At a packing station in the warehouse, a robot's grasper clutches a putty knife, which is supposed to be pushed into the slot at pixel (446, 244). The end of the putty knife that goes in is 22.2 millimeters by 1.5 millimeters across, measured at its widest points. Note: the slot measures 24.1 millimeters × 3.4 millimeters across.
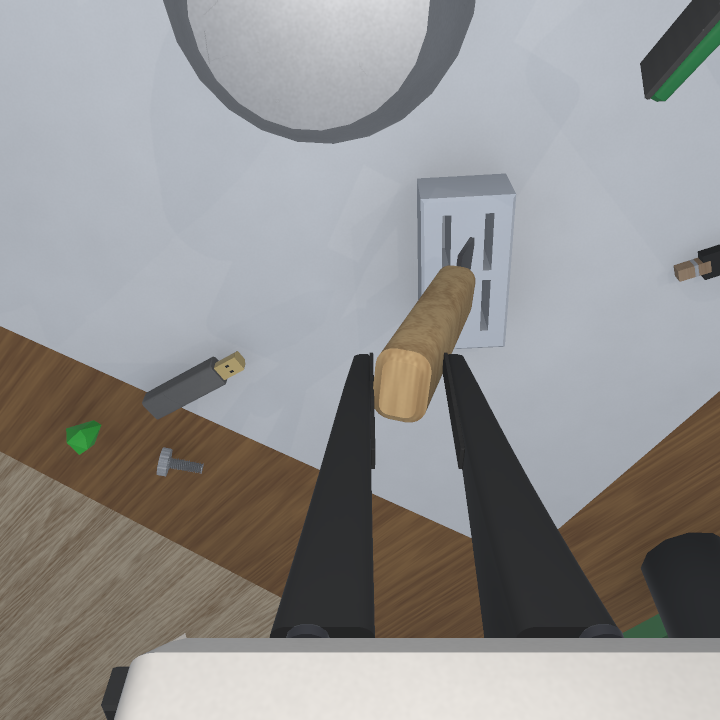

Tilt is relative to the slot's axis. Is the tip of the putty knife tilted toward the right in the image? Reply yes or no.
yes
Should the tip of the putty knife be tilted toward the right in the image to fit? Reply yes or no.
no
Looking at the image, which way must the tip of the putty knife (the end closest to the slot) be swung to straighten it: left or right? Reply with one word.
left
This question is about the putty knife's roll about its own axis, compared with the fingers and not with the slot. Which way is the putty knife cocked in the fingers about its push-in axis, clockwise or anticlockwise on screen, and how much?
clockwise, 5°
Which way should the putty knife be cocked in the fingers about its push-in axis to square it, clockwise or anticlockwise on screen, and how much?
anticlockwise, 5°
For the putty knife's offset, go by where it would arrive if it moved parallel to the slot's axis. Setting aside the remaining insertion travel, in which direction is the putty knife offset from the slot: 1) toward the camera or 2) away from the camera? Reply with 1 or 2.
1
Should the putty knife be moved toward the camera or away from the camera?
away from the camera
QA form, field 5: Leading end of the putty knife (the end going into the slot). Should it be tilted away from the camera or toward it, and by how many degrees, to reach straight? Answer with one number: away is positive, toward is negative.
-17°
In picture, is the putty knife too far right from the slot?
Yes
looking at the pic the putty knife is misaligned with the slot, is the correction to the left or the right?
to the left
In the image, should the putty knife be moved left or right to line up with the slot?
Left
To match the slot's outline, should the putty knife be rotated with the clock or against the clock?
against
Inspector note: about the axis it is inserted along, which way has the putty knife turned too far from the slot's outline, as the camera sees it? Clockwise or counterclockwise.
clockwise
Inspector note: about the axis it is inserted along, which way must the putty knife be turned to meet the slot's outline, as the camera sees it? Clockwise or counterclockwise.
counterclockwise
